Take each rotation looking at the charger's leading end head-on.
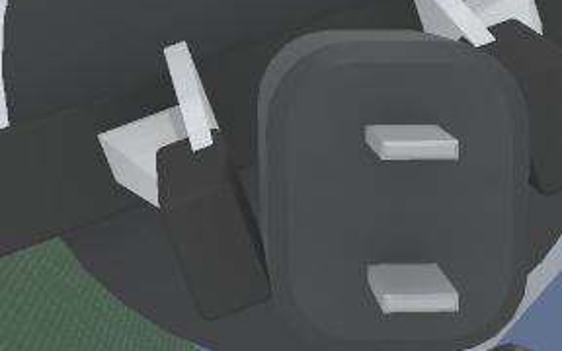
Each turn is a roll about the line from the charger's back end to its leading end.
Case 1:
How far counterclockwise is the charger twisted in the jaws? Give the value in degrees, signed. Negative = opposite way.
-20

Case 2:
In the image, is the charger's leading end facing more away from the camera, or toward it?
toward

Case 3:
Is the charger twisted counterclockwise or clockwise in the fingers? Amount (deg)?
clockwise, 20°
